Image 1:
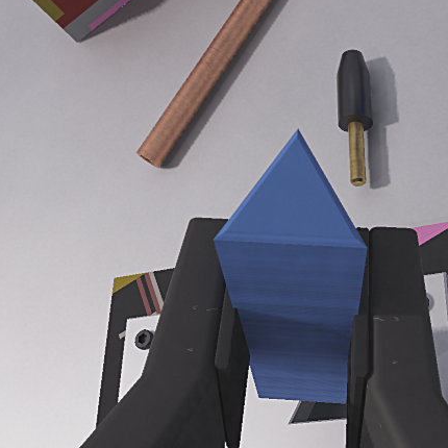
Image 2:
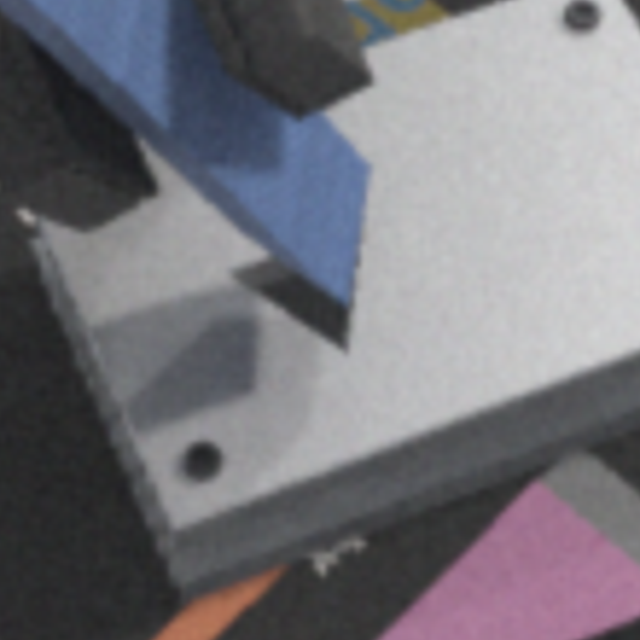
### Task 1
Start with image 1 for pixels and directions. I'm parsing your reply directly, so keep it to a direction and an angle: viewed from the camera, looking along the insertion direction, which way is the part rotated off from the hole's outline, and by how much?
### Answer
clockwise 4°
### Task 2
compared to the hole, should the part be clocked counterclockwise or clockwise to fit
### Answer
counterclockwise
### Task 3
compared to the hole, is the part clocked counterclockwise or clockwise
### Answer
clockwise
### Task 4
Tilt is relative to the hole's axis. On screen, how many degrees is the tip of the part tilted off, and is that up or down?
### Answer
2°, up
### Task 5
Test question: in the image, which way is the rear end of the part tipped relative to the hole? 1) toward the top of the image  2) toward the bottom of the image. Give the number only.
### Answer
2
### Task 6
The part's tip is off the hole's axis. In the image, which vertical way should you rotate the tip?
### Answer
Down
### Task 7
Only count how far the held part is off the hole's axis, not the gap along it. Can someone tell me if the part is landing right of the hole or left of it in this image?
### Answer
It's landing left of it.
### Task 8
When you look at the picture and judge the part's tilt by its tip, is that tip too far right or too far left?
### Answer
The tip is too far left.
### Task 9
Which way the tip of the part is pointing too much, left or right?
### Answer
It points too much to the left.
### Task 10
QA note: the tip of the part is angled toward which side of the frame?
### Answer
Left
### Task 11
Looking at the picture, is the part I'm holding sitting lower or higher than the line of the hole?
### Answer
higher
